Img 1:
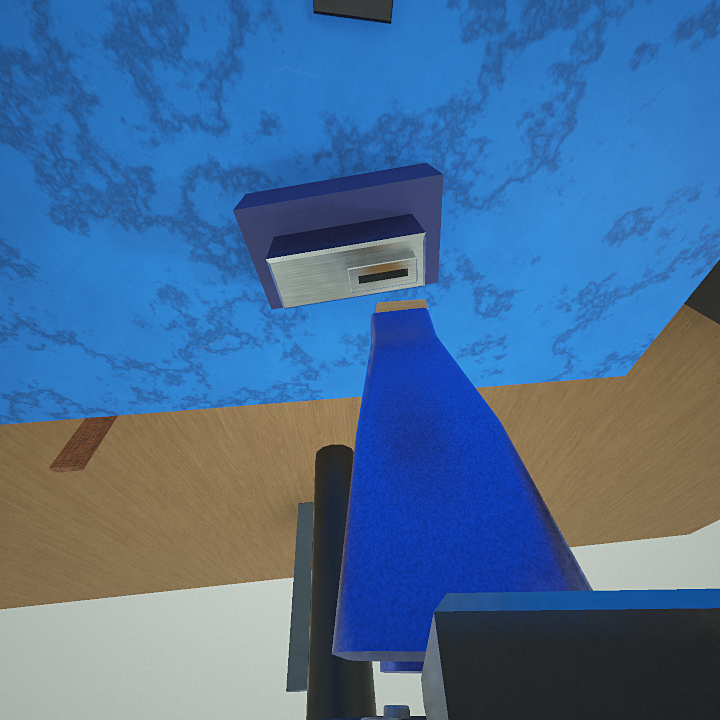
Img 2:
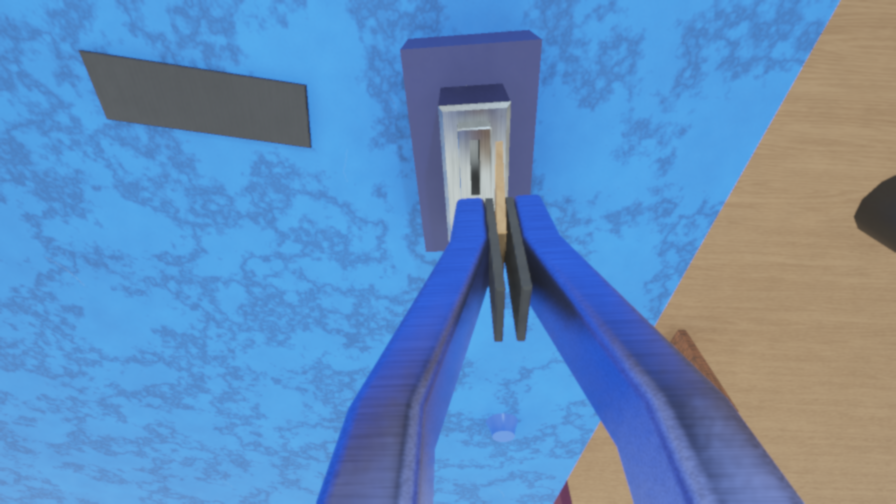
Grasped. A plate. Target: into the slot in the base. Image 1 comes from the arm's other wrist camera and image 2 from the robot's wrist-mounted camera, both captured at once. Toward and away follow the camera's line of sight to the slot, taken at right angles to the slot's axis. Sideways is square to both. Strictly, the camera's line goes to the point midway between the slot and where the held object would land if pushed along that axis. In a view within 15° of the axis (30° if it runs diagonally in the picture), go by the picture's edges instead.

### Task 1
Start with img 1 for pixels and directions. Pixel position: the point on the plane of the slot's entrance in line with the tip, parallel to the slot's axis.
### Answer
(396, 289)

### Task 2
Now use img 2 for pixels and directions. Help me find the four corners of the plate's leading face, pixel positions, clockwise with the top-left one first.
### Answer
(495, 141), (502, 140), (501, 192), (494, 192)

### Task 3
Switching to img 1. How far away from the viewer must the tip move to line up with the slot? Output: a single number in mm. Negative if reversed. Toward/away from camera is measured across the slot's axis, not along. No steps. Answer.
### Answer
-8.7

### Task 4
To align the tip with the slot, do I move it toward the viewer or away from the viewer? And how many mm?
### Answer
Toward, 8.7 mm

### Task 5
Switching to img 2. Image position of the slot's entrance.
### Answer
(475, 169)

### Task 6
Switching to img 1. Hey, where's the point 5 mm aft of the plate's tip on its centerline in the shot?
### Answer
(401, 308)

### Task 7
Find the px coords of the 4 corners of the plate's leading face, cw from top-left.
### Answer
(376, 302), (425, 298), (425, 303), (377, 306)

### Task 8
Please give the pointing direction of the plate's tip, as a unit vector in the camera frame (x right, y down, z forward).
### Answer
[0.11, -0.62, 0.78]

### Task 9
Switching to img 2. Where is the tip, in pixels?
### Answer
(498, 168)

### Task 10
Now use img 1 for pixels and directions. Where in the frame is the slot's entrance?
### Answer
(383, 276)

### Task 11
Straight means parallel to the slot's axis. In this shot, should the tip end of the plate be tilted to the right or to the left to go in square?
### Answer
It should be tilted to the left.

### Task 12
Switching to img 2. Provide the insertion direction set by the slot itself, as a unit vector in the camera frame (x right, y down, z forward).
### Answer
[0.01, -0.60, 0.80]

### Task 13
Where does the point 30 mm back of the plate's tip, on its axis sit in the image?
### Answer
(499, 228)

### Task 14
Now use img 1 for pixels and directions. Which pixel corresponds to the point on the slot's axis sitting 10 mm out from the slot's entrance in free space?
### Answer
(386, 286)

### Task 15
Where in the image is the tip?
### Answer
(401, 302)

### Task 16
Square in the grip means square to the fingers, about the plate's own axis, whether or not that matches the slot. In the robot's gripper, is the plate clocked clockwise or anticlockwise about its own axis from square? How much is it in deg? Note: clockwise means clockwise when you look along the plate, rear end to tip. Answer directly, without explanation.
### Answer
0°

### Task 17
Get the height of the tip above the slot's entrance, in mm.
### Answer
12.7 mm

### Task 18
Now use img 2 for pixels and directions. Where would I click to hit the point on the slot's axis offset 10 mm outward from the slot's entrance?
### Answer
(476, 180)

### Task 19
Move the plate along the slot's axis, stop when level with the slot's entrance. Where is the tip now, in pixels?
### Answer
(495, 154)

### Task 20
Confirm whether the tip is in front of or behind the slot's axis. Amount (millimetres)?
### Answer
In front, 4.3 mm
